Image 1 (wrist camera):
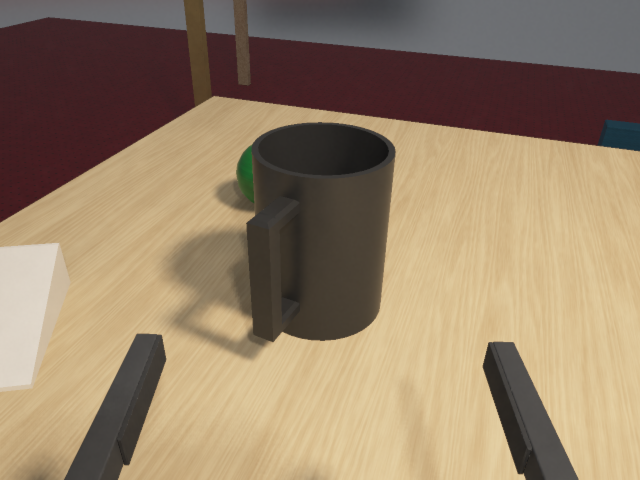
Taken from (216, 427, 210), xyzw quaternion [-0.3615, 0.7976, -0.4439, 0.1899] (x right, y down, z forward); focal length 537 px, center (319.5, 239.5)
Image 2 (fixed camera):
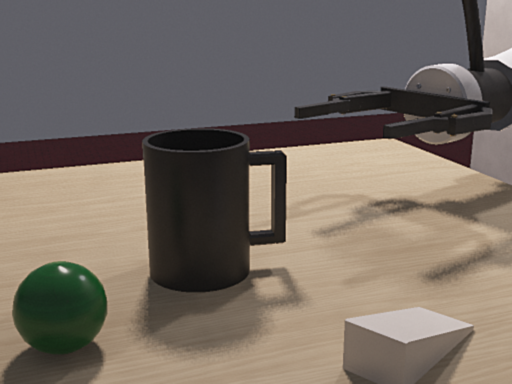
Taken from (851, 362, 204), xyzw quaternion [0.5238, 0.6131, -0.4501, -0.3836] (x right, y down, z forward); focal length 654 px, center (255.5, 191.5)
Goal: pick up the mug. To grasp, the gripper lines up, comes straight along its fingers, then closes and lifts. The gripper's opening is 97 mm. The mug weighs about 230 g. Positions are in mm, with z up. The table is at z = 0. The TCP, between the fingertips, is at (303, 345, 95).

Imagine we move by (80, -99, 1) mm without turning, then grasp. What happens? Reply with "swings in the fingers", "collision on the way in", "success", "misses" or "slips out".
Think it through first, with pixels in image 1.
Open fingertips: (267, 169) and (460, 173)
Their height above the table: 96 mm
Way in: a finger hits the mug at (265, 165).
Answer: collision on the way in
